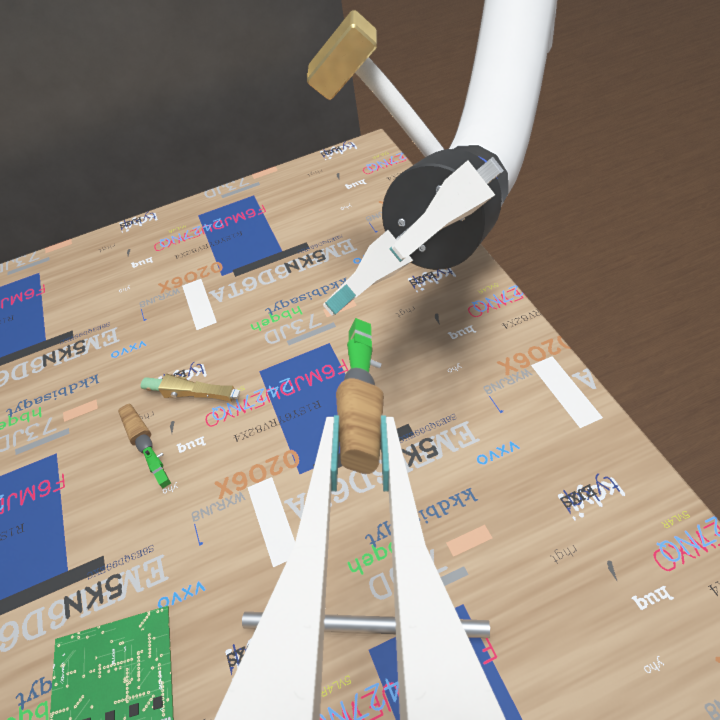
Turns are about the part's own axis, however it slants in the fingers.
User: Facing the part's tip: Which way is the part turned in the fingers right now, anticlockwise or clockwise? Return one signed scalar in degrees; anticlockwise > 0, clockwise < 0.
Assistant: 24

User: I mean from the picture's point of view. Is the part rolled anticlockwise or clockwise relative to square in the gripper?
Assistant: Clockwise

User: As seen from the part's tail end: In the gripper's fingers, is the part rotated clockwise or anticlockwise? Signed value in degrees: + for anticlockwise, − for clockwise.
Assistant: -24

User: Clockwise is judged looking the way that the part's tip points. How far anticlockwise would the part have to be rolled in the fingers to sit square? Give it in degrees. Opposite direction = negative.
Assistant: 24
